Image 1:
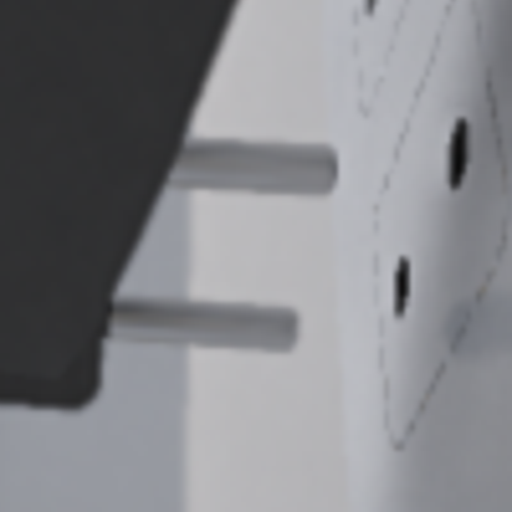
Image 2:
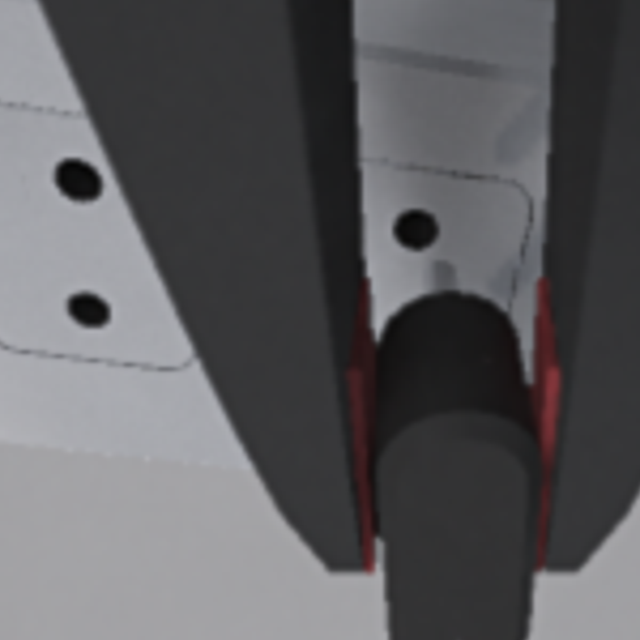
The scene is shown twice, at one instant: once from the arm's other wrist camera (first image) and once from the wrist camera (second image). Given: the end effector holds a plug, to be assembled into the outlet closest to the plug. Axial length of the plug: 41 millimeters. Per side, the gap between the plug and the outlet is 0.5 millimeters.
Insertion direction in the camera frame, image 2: [-0.03, -0.66, 0.75]
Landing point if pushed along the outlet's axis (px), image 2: (439, 296)
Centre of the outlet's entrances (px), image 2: (405, 292)
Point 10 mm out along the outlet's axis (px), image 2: (404, 334)

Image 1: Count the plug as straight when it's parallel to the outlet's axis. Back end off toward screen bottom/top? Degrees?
Toward screen bottom, 2°

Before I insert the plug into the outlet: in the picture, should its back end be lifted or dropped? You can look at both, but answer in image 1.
Lifted
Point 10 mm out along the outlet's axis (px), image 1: (311, 214)
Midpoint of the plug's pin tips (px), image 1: (313, 255)
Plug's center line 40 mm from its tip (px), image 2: (460, 570)
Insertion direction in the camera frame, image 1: [0.99, 0.09, -0.11]
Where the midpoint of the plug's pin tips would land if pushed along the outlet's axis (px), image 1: (432, 266)

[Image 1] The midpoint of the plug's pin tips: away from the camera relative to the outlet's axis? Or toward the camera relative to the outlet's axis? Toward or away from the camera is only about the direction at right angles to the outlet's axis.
Toward

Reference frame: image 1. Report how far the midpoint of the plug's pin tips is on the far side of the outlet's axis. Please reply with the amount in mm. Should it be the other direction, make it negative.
-2.9
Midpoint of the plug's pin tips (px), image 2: (440, 338)
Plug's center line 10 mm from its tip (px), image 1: (197, 247)

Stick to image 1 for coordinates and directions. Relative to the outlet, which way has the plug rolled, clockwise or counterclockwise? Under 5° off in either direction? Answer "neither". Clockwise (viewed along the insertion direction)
Counterclockwise
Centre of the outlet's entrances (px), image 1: (427, 225)
